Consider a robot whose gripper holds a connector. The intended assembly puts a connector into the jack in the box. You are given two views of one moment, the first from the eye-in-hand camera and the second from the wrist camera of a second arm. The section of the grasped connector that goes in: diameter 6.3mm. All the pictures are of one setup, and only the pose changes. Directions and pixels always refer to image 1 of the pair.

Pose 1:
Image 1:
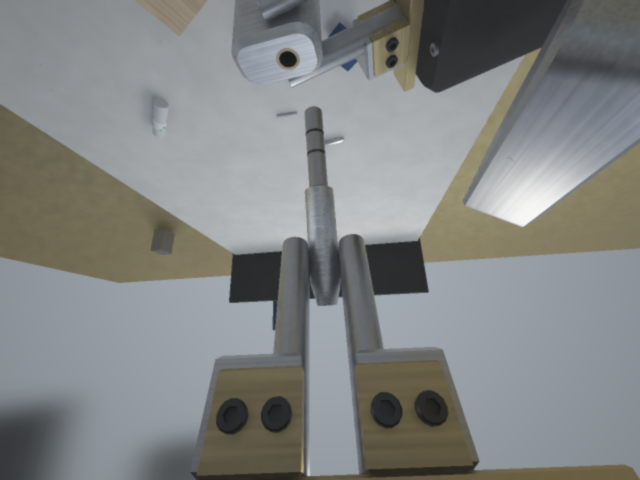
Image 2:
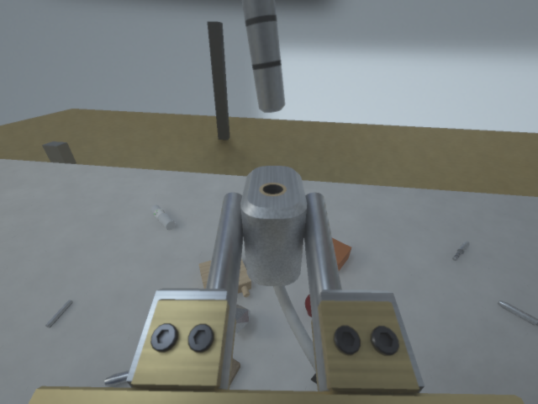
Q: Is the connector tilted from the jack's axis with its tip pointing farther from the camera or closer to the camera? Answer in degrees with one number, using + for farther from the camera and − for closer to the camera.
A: -7
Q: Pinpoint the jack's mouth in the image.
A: [288, 59]
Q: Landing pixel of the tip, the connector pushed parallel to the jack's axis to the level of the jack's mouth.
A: [310, 53]
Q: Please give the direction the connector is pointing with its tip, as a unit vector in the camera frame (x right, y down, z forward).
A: [-0.07, -0.98, 0.17]
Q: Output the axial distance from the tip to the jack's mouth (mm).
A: 26.8

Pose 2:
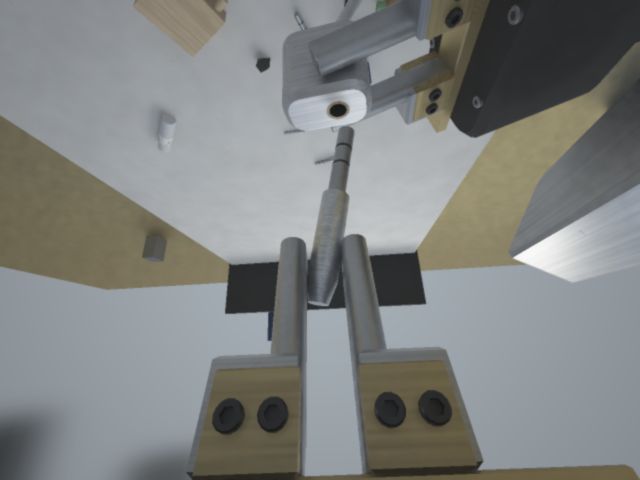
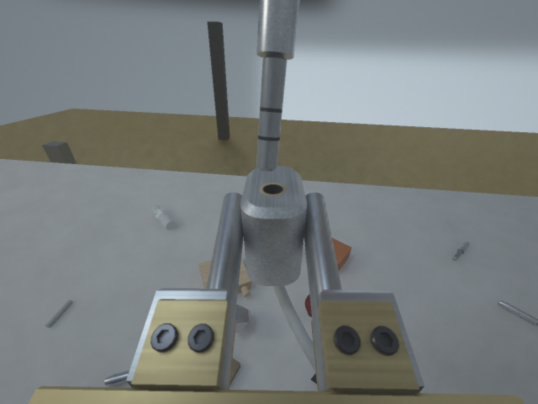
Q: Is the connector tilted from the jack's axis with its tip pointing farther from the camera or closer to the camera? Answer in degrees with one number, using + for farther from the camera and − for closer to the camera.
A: 4
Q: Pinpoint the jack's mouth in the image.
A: [338, 110]
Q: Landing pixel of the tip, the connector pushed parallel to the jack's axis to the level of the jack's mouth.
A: [345, 113]
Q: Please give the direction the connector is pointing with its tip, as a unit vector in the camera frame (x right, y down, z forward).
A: [0.16, -0.92, 0.37]
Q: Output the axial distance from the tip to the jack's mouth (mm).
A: 8.4

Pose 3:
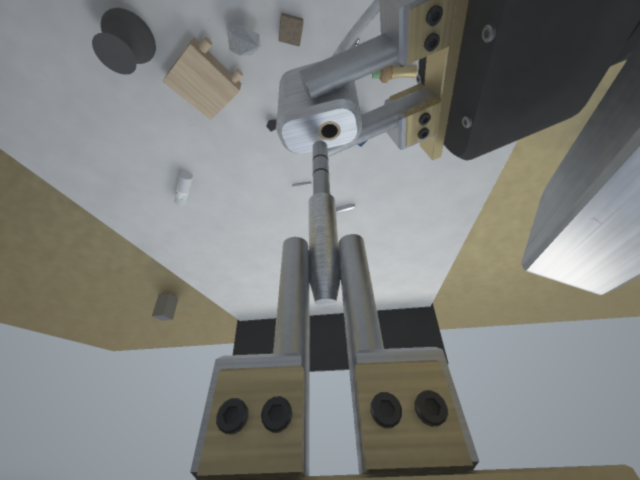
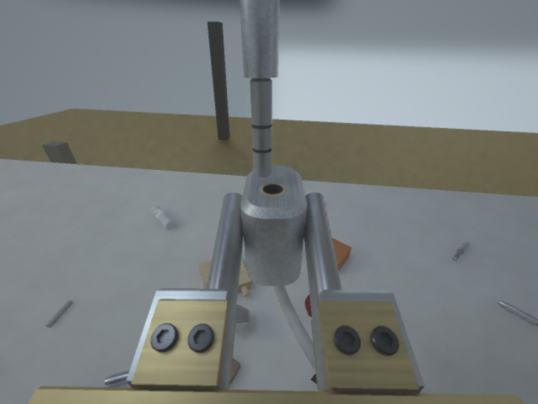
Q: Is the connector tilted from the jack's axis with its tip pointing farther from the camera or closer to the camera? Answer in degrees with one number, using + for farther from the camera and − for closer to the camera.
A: 0
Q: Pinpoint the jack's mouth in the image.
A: [329, 131]
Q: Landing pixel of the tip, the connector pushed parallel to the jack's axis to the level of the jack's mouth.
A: [319, 140]
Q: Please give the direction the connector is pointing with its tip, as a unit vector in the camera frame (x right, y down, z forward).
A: [-0.03, -0.85, 0.52]
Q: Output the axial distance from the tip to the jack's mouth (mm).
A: 2.9

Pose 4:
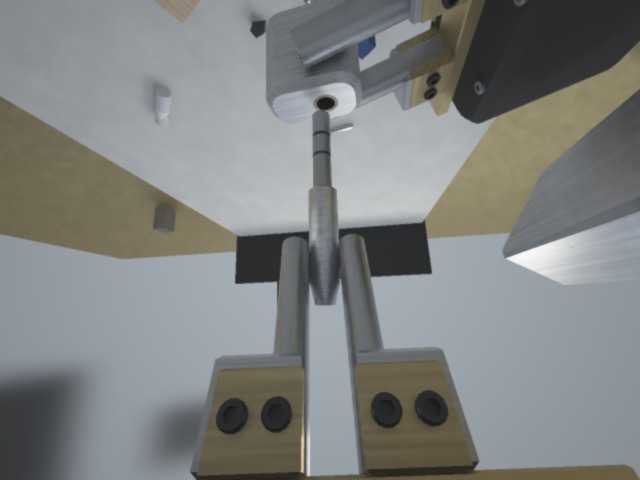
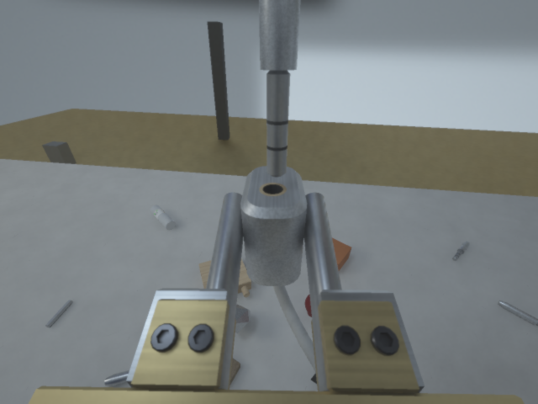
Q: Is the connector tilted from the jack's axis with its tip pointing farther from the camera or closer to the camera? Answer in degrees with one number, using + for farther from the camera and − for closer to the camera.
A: 0
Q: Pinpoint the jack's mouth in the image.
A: [325, 103]
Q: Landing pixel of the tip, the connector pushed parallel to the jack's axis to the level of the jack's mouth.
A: [320, 102]
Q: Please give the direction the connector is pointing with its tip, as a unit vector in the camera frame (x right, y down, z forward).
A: [-0.02, -0.98, 0.22]
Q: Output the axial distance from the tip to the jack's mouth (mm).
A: 4.7

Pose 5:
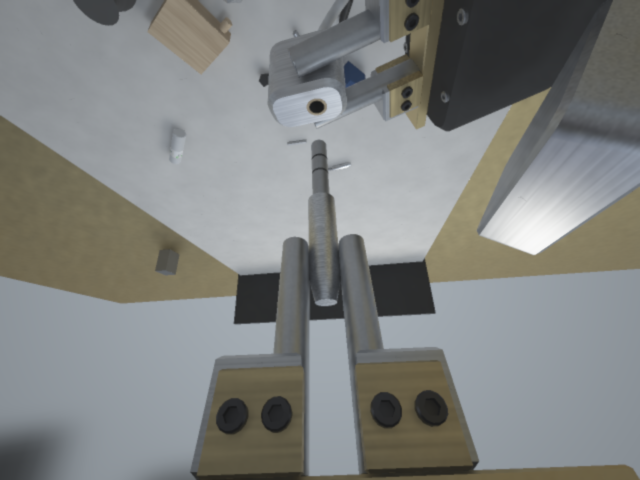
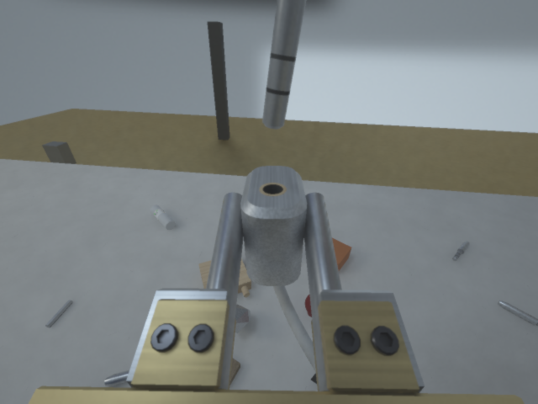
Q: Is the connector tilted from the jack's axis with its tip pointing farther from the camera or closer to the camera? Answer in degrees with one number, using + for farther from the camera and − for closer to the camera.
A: 9
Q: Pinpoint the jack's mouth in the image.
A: [316, 107]
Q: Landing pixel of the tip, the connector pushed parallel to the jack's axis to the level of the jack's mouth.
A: [316, 107]
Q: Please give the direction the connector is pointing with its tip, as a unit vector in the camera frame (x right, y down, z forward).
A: [-0.03, -0.86, 0.51]
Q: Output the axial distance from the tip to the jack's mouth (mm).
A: 20.7

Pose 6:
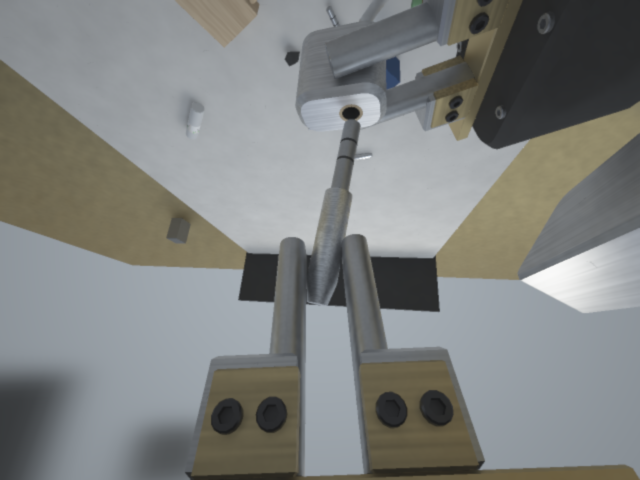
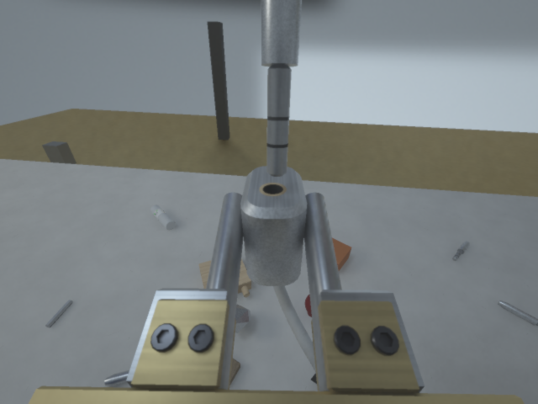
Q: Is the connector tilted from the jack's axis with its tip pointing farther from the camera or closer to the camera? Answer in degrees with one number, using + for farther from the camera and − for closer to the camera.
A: 0
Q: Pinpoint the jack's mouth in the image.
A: [351, 113]
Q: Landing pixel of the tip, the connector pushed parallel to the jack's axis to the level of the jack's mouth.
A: [353, 110]
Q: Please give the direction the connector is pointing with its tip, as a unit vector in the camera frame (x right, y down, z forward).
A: [0.20, -0.94, 0.29]
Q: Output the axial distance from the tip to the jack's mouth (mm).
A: 5.9
